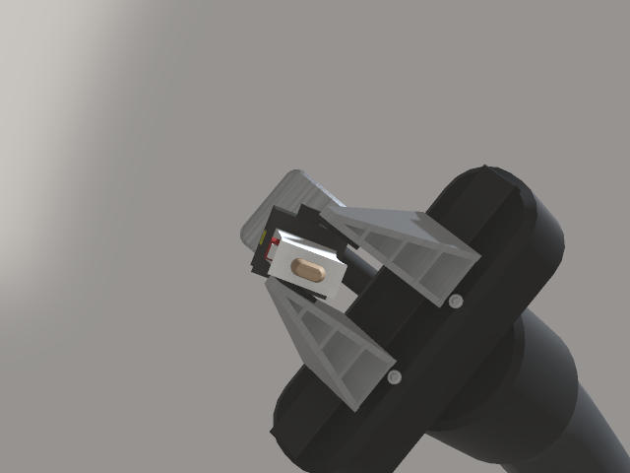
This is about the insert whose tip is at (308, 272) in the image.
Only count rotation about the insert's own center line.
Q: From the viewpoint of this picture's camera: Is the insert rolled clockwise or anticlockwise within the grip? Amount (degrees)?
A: Anticlockwise, 17°

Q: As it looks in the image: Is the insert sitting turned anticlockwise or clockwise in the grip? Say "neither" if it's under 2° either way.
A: Anticlockwise
